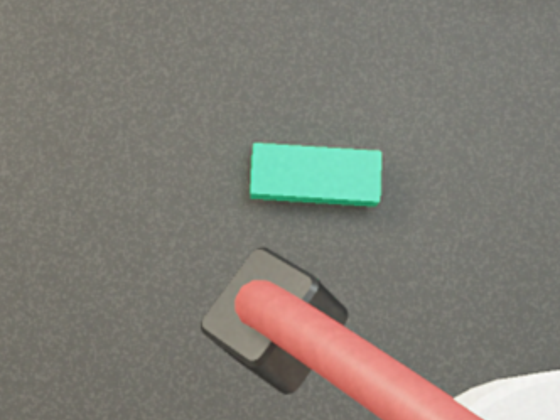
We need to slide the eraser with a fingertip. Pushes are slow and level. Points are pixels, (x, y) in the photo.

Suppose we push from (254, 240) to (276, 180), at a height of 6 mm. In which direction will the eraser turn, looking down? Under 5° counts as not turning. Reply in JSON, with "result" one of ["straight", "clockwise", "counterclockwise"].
{"result": "clockwise"}
